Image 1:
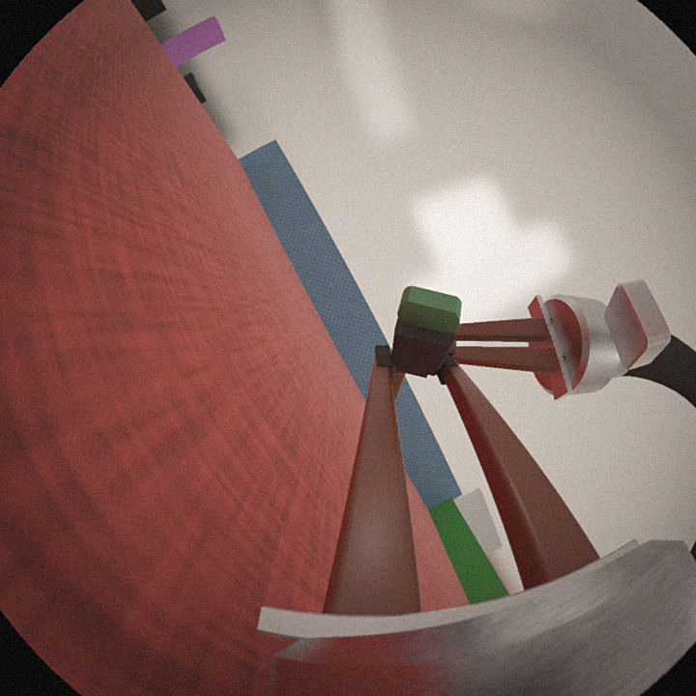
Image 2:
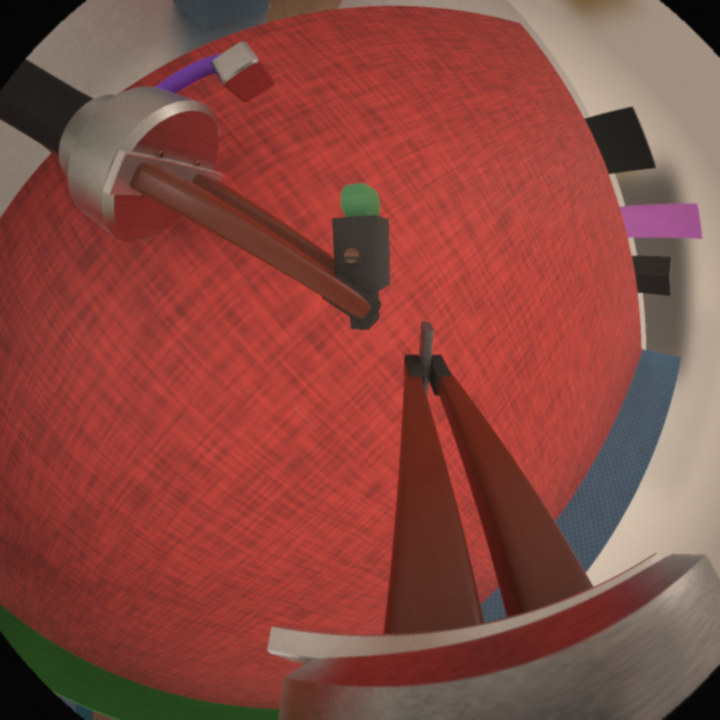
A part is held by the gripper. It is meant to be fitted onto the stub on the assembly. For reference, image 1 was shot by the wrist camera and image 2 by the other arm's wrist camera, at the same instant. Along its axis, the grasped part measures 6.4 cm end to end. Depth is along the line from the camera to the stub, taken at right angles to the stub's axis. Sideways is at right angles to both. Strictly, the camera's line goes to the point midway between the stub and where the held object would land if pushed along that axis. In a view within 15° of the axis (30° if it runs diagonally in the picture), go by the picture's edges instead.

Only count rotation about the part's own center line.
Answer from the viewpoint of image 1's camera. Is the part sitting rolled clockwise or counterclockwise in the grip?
clockwise
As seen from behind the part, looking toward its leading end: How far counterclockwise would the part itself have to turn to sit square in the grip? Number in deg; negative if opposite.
16
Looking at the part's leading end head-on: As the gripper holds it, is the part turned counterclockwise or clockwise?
counterclockwise
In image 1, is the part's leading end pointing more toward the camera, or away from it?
away
